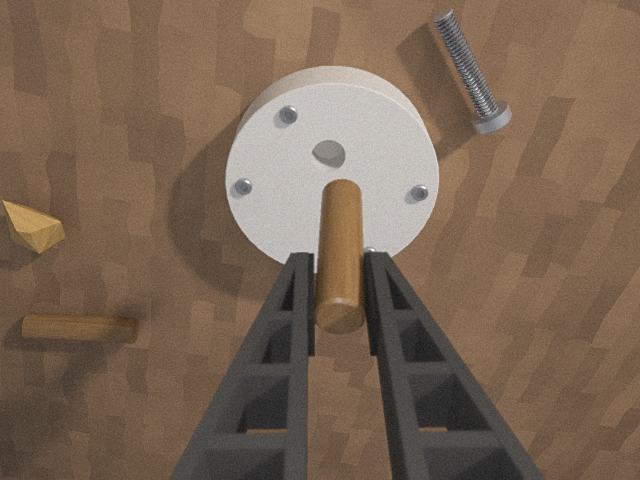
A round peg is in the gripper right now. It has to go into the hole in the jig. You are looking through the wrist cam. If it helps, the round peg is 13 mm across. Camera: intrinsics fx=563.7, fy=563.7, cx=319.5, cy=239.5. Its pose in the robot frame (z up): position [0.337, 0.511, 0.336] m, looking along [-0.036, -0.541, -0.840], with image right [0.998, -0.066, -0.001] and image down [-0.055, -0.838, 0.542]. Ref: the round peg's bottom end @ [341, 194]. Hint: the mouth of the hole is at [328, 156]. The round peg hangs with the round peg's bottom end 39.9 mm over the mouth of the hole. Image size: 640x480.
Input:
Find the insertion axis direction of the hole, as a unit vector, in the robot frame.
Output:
[0.00, 0.00, -1.00]
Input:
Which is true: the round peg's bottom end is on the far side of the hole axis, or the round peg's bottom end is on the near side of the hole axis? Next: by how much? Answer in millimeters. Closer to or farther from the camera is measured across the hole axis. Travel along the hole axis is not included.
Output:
4.4 mm to the near side
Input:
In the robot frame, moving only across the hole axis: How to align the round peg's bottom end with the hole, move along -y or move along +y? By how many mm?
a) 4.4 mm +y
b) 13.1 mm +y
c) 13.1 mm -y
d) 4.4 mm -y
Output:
d
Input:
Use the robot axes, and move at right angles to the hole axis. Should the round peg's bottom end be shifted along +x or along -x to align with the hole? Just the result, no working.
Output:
-x
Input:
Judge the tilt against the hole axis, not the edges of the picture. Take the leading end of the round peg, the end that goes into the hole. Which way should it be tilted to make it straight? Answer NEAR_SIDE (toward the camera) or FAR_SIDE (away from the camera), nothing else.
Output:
FAR_SIDE
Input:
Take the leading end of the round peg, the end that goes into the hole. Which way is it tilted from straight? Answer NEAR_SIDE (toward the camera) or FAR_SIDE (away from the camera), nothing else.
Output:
NEAR_SIDE
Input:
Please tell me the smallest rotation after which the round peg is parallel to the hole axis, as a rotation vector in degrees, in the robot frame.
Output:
[-6, 3, 0]
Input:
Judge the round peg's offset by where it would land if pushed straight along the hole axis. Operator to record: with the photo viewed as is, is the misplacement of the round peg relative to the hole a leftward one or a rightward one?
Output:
Rightward
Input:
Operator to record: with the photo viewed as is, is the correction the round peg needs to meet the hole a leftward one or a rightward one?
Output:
Leftward
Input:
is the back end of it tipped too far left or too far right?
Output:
left
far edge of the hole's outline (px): [329, 171]
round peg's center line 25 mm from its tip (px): [340, 242]
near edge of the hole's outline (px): [327, 139]
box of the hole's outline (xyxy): [311, 140, 345, 171]
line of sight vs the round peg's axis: 34°
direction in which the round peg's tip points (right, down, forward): [0.04, -0.62, 0.78]
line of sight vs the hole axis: 24°
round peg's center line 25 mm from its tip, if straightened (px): [344, 235]
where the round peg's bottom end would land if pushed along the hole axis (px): [338, 144]
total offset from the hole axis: 6.0 mm
